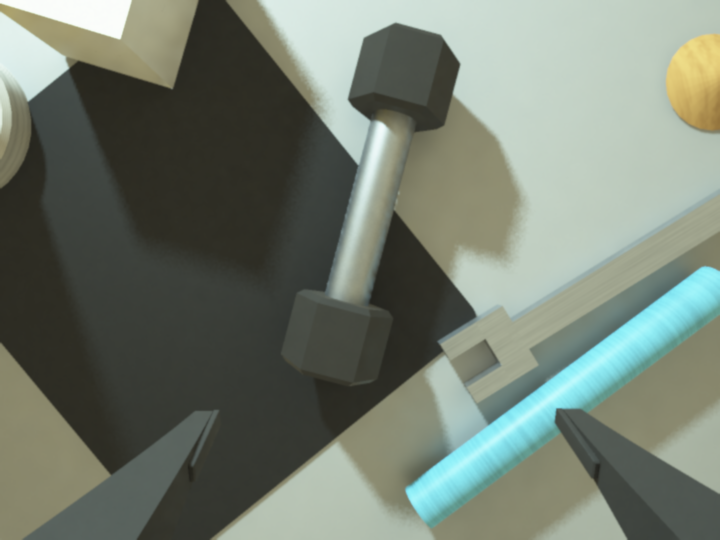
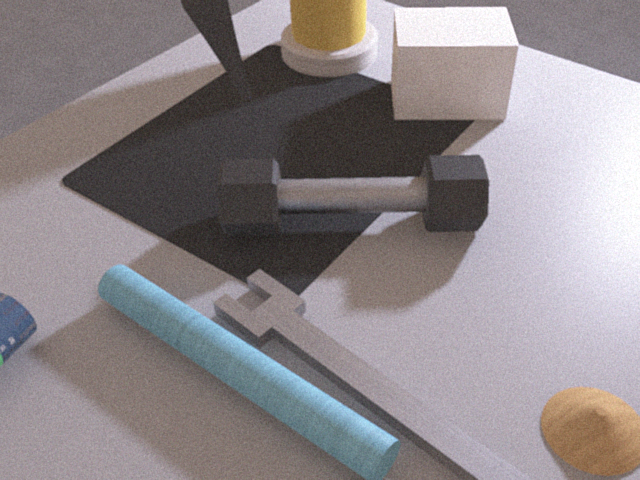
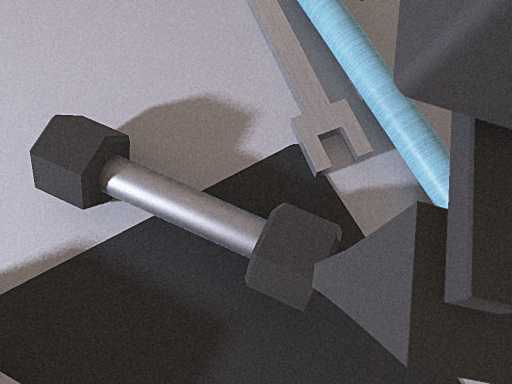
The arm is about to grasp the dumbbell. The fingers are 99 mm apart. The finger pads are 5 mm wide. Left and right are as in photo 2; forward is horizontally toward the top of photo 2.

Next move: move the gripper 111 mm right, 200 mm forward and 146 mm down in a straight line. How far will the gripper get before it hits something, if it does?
About 264 mm
